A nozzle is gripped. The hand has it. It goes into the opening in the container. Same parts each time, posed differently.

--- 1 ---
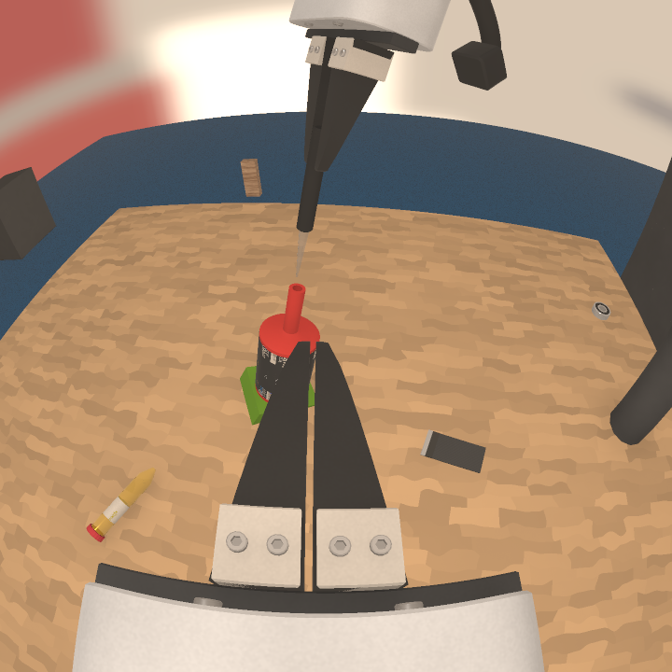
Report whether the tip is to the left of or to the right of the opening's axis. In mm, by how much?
Left, 2 mm
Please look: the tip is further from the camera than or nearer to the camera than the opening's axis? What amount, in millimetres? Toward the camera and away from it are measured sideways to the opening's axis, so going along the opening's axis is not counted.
0 mm
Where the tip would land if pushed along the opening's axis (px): (294, 287)
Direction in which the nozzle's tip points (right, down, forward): [-0.19, 0.70, 0.69]
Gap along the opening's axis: 10 mm

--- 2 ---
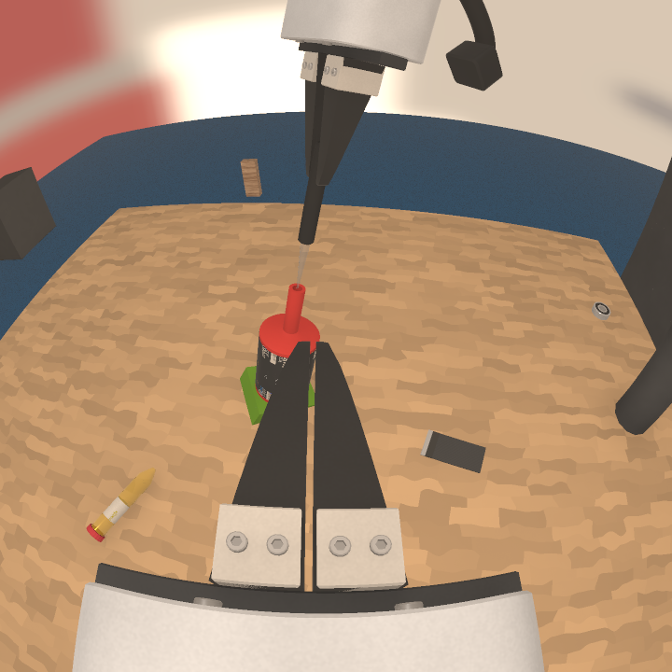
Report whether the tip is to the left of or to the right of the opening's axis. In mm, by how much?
0 mm
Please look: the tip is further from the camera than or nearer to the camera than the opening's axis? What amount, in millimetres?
0 mm
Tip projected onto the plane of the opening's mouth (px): (297, 288)
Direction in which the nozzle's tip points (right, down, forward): [-0.20, 0.72, 0.66]
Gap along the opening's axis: 0 mm

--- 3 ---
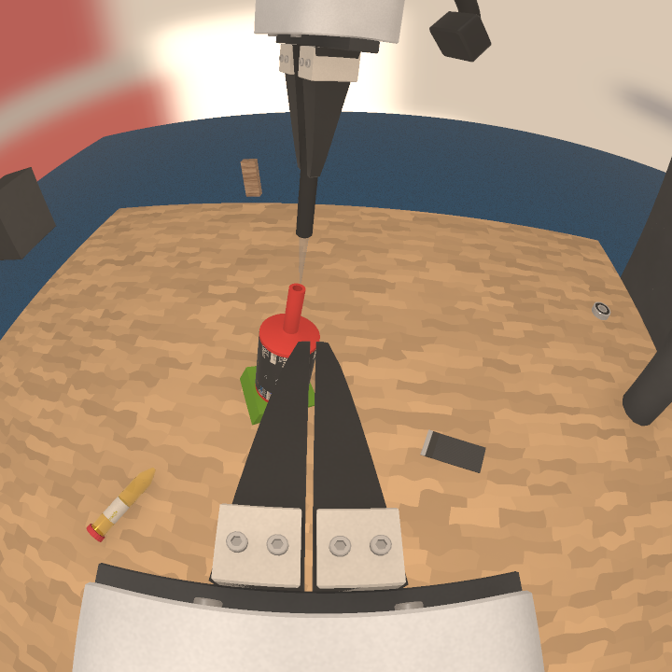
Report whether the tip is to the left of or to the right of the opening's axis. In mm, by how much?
Right, 1 mm
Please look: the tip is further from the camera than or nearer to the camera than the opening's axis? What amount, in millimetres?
0 mm
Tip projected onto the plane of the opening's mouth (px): (299, 288)
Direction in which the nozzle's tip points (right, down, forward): [-0.12, 0.72, 0.68]
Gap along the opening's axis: 5 mm

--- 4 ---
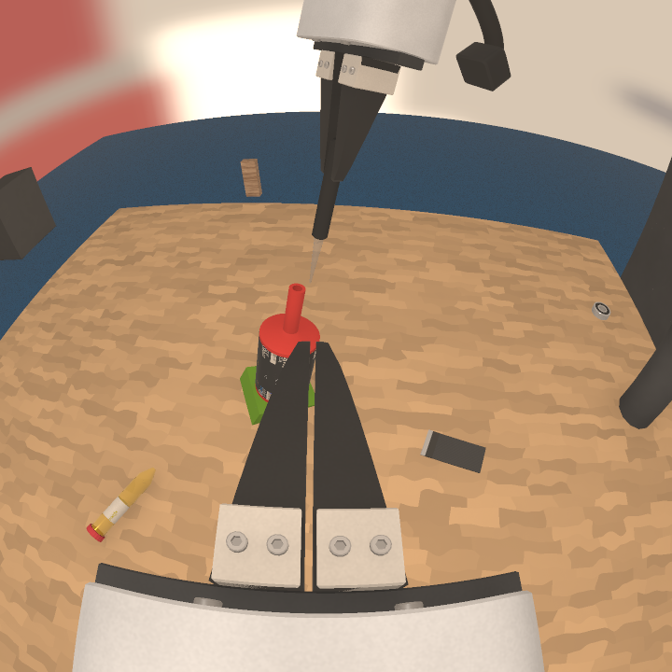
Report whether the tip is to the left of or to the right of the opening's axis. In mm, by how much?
Right, 8 mm
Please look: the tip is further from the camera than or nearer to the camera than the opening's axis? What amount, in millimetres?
Further, 6 mm
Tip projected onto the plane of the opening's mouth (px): (309, 285)
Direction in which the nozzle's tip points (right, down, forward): [-0.20, 0.72, 0.66]
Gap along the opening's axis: 3 mm

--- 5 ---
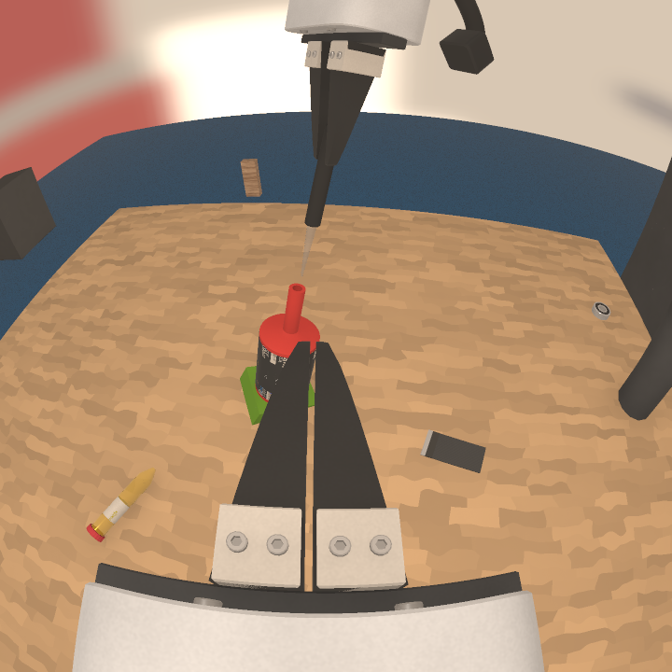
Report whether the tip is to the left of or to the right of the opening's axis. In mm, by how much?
Right, 1 mm
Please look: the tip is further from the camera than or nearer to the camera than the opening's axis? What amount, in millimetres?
Further, 2 mm
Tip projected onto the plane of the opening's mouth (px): (299, 287)
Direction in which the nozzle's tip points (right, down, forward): [-0.22, 0.81, 0.54]
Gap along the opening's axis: 10 mm

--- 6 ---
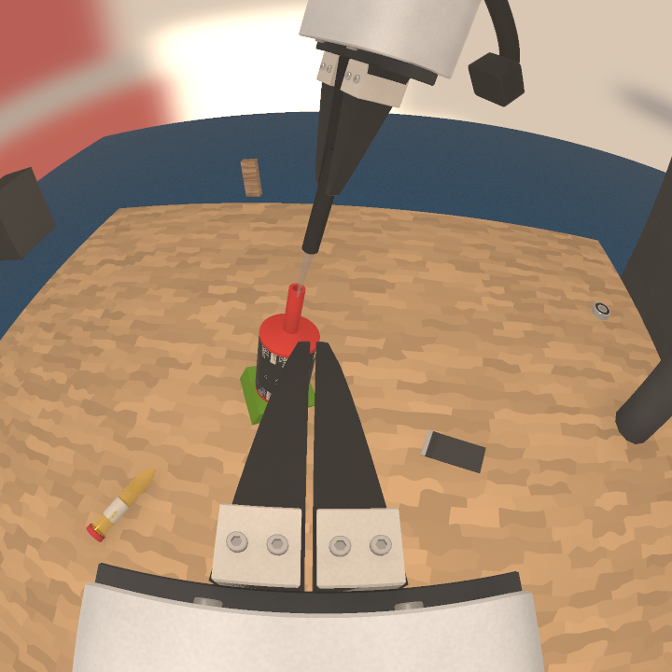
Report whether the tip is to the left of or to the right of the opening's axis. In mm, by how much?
Right, 1 mm
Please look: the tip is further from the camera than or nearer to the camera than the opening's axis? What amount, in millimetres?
Nearer, 10 mm
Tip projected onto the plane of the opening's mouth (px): (297, 296)
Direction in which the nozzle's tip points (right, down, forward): [-0.26, 0.70, 0.67]
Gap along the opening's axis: 0 mm

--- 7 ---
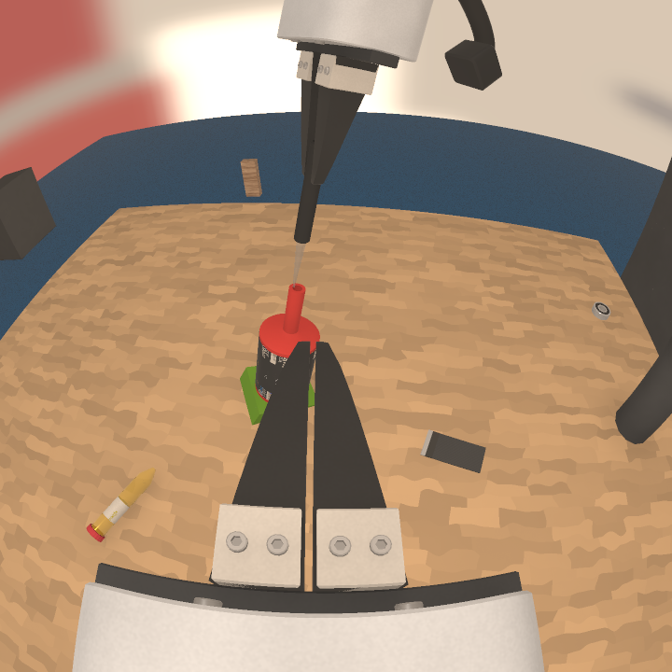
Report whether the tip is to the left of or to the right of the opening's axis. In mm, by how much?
Left, 3 mm
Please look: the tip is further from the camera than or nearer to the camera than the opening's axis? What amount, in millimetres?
Further, 1 mm
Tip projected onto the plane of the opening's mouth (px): (293, 287)
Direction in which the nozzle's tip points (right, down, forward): [-0.20, 0.72, 0.66]
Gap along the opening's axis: 0 mm

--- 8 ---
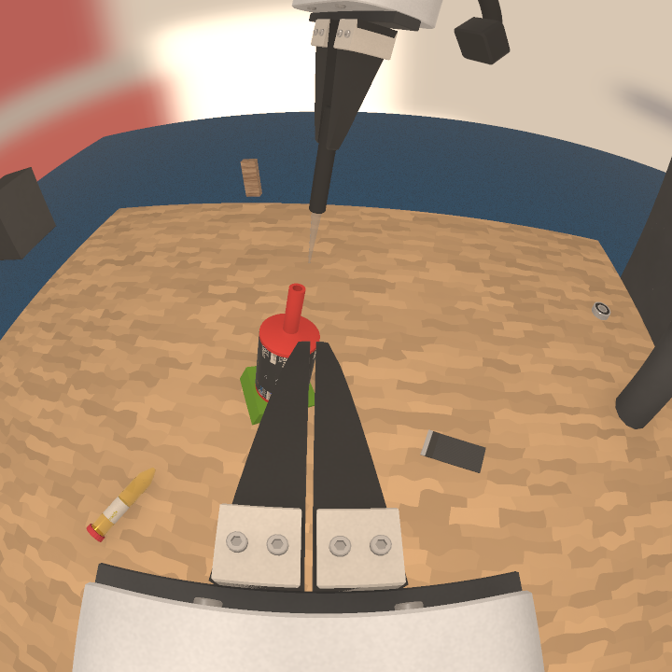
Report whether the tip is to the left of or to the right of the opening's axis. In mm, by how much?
Right, 5 mm
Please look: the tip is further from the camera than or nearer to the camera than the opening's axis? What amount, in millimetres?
Further, 2 mm
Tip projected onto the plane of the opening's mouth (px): (304, 288)
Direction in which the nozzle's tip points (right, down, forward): [-0.16, 0.76, 0.63]
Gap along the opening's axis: 21 mm
